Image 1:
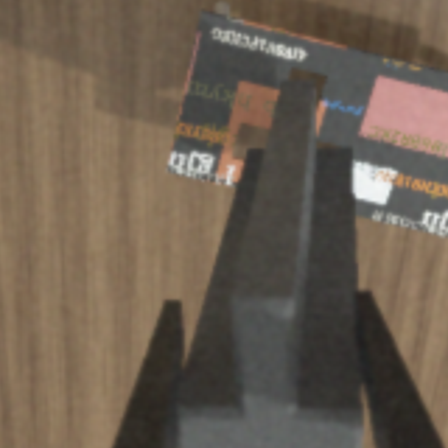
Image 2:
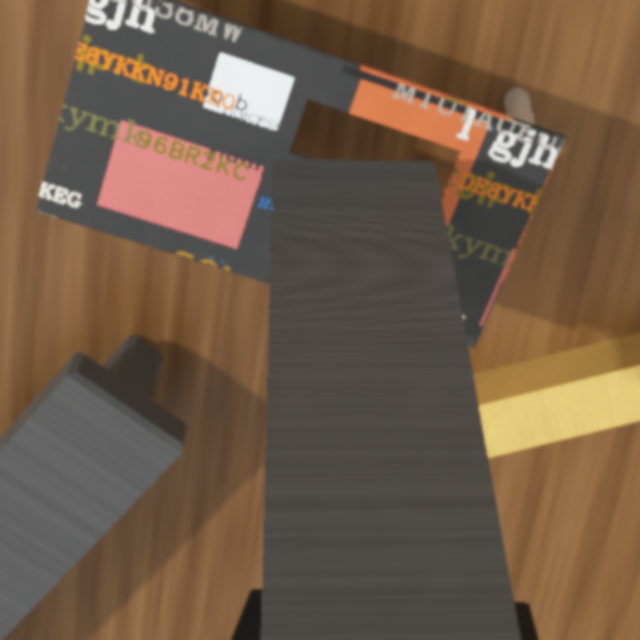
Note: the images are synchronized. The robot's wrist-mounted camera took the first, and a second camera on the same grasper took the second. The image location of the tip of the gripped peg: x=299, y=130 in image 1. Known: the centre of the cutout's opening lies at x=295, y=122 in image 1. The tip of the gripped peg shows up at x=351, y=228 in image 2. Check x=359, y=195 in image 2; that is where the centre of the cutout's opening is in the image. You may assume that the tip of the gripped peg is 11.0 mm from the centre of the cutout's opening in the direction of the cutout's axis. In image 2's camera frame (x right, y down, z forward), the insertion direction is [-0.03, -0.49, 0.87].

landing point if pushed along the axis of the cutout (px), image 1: x=298, y=116
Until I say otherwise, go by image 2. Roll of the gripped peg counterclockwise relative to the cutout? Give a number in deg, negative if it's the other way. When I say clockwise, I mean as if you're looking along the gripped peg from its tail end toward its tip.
17
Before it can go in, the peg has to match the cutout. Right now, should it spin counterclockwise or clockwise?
clockwise
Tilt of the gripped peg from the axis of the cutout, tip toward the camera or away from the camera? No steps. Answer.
toward
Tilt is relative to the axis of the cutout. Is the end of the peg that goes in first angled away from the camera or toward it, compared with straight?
toward
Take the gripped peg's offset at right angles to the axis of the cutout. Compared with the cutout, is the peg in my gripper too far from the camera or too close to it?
It's too far from the camera.
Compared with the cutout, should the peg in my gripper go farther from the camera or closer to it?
It should go closer to the camera.
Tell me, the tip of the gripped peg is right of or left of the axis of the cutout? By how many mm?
left, 1 mm
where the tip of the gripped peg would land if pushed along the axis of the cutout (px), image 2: x=353, y=203
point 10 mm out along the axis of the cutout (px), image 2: x=357, y=218
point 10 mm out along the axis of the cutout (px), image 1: x=296, y=135
